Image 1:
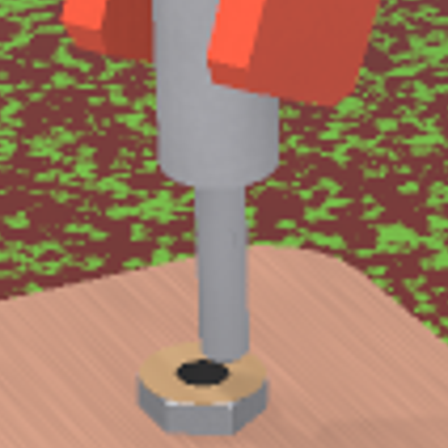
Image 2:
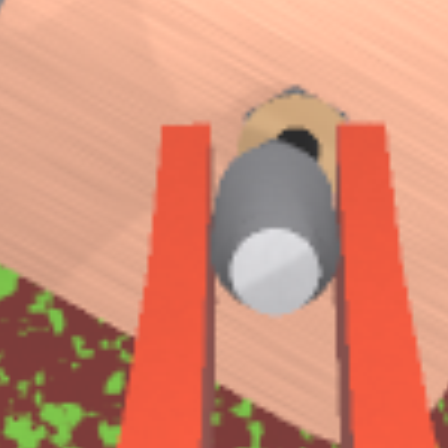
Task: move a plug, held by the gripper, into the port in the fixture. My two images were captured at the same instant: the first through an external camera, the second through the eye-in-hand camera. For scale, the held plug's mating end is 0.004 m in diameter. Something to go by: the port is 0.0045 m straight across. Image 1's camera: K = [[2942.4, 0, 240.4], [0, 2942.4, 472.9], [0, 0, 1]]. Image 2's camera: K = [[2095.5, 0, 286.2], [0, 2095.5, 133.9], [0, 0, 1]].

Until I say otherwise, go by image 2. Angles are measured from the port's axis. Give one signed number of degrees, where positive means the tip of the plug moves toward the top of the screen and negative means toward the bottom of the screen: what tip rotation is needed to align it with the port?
4

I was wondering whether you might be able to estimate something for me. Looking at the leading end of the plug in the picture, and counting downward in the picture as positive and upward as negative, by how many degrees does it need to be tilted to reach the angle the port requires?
-4°

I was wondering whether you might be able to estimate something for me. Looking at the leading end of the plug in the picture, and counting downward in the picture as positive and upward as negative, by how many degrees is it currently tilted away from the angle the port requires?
+4°

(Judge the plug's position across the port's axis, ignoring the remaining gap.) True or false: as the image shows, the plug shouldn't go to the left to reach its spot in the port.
True

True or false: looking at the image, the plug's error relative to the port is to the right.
False

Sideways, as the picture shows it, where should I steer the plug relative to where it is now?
Further right
